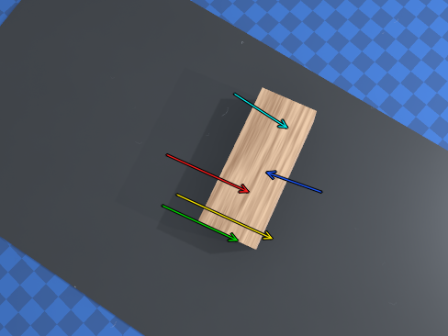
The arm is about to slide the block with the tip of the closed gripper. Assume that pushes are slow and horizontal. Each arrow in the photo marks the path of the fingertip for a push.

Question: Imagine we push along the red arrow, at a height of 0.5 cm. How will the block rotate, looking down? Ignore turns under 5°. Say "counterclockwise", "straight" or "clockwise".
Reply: counterclockwise
